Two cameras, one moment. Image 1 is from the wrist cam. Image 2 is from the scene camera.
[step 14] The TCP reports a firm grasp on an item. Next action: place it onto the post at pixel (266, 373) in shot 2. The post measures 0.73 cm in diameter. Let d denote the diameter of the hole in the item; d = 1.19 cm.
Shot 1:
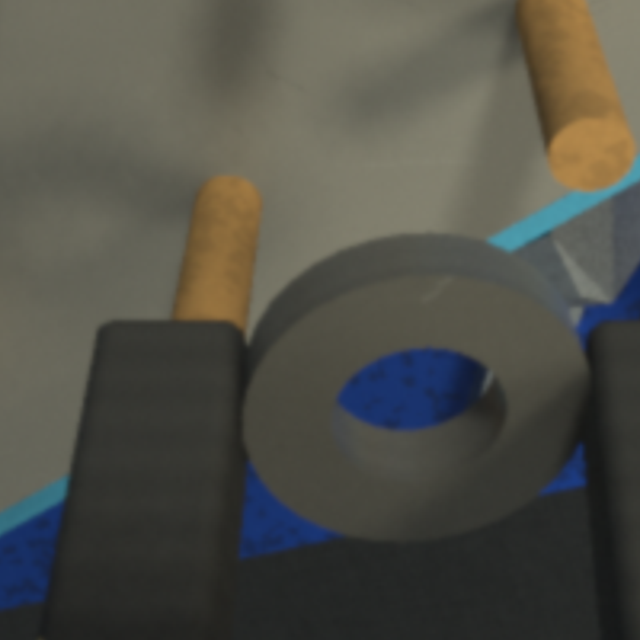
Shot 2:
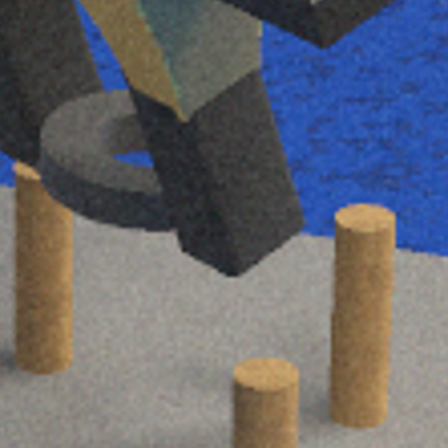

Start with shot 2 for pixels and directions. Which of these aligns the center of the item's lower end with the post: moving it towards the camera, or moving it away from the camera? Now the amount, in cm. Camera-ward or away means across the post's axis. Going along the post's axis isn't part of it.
towards, 0.9 cm

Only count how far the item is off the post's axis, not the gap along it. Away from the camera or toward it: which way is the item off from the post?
away

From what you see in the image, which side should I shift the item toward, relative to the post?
The right

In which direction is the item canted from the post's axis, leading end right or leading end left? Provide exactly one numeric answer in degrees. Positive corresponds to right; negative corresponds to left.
-3
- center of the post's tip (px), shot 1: (591, 155)
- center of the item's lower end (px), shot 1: (412, 367)
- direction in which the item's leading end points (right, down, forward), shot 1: [-0.11, -0.46, 0.88]
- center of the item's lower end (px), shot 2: (146, 179)
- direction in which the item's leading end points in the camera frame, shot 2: [-0.09, 0.85, 0.52]
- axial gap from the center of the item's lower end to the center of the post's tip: 1.9 cm
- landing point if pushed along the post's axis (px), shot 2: (145, 332)
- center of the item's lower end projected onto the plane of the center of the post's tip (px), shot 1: (404, 209)
